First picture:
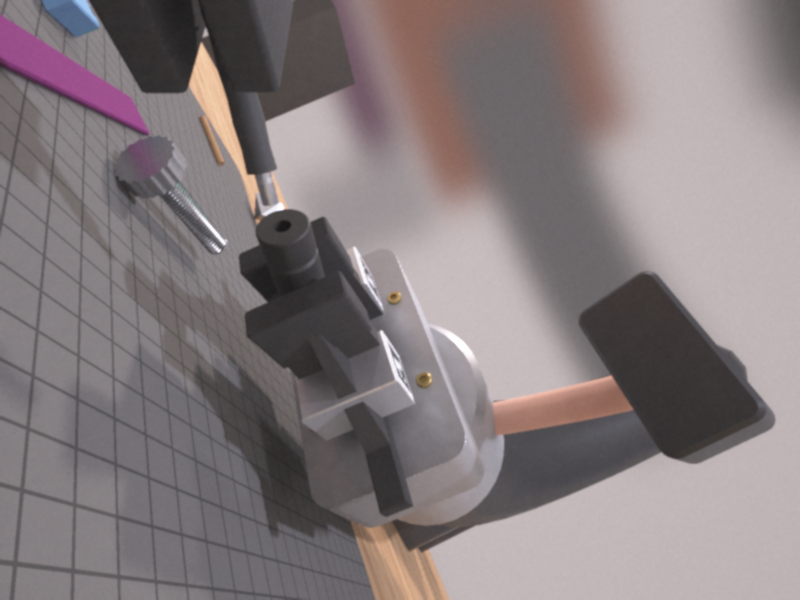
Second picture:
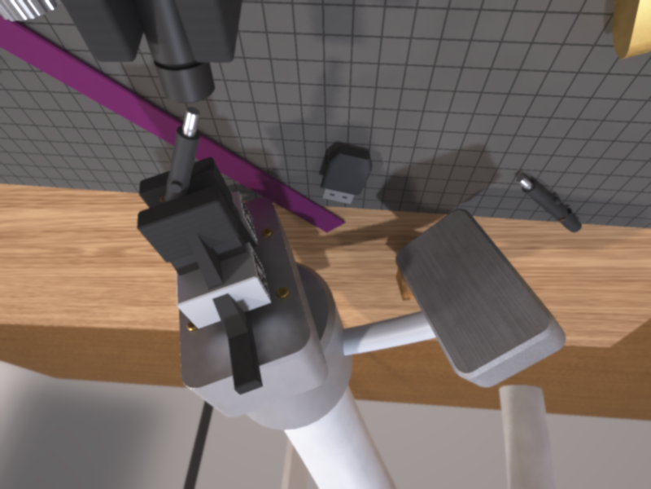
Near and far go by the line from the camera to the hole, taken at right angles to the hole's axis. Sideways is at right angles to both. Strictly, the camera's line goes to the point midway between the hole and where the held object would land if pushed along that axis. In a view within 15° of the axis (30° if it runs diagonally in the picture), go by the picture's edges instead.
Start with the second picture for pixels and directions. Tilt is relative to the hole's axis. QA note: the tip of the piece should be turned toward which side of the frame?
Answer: Left
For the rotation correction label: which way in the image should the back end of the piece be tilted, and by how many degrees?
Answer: Right, 23°
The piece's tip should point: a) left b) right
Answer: a
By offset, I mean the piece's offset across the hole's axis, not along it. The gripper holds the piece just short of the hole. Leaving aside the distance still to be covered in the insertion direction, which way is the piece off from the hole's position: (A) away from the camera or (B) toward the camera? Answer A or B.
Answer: A
